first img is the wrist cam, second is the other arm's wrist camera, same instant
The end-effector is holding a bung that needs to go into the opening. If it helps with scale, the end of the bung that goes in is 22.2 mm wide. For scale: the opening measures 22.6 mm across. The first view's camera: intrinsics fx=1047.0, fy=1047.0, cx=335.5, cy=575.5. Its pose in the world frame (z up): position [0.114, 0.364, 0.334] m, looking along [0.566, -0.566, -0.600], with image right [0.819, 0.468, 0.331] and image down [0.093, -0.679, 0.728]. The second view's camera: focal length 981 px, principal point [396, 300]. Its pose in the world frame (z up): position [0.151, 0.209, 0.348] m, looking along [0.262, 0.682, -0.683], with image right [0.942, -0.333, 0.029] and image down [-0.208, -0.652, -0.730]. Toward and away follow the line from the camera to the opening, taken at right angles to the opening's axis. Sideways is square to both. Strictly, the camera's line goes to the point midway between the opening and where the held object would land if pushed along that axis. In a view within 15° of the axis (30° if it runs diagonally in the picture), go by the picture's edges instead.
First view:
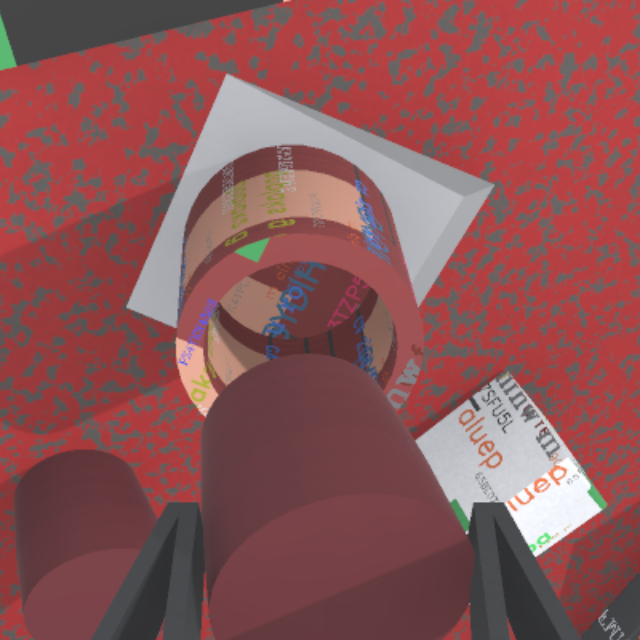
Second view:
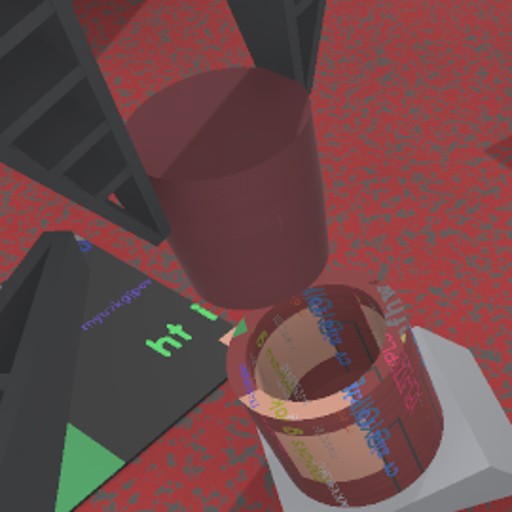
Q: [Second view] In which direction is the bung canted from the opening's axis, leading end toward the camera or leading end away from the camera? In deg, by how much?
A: 1° toward
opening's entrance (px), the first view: [300, 352]
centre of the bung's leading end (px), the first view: [297, 437]
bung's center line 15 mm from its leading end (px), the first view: [326, 535]
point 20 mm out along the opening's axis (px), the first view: [311, 453]
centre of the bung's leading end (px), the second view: [259, 259]
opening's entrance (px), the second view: [315, 340]
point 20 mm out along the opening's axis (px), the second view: [270, 252]
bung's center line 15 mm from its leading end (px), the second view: [232, 173]
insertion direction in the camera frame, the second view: [0.25, 0.64, 0.73]
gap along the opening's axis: 19.1 mm
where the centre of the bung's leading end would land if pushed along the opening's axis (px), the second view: [303, 342]
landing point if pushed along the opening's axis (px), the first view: [289, 342]

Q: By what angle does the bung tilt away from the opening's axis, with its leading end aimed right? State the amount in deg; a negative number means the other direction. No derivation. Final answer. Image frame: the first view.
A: -7
